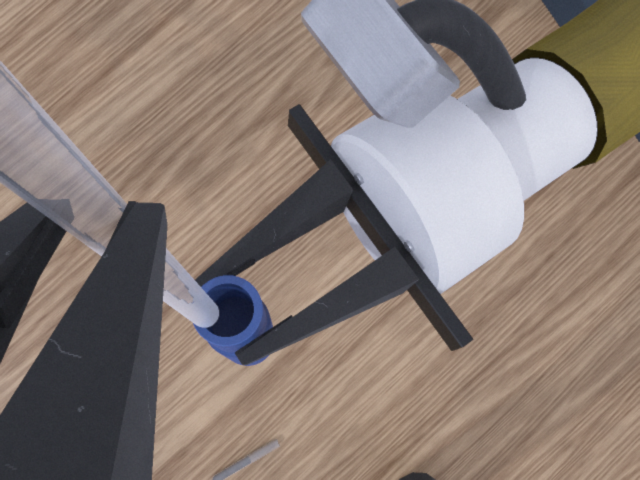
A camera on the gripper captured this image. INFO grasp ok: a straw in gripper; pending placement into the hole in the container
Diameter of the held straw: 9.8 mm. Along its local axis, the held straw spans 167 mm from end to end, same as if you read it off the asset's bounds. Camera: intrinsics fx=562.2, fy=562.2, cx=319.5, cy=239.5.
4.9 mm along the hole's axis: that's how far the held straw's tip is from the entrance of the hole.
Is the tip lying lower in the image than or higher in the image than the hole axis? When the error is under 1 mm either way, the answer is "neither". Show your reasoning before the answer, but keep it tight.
Tip at (205,313), hole at (226,309)
Gap along the axis ≈ 4.9 mm
Pushed straight in, it lands at (207,315)
Its miss has a component of 5.7 px toward the bottom of the picture
Scale that way ≈ 2.78 px/mm
Offset = 5.7 / 2.78 = 2.1 mm
=> lower
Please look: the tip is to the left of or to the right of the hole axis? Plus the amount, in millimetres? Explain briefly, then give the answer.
Tip at (205,313), hole at (226,309)
Gap along the axis ≈ 4.9 mm
Pushed straight in, it lands at (207,315)
Its miss has a component of 19.5 px to the left
Scale that way ≈ 2.8 px/mm
Offset = 19.5 / 2.8 = 7.0 mm
=> left, 7.0 mm
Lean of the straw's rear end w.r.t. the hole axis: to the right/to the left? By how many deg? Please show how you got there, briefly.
Tip at (205,313)
50 mm back along its center line: (173,285)
If it were straight, that would be at (176,286)
The difference has a component of 3.1 px to the left
At about 3.81 px/mm, that's 3.1 / 3.81 = 0.8 mm
Its rear end leans asin(0.8 / 50) = 1° that way, so its tip points to the right
=> left, 1°
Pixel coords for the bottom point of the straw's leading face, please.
(204,327)
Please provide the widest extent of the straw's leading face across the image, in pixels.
29 px
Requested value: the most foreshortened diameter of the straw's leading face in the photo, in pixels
27 px
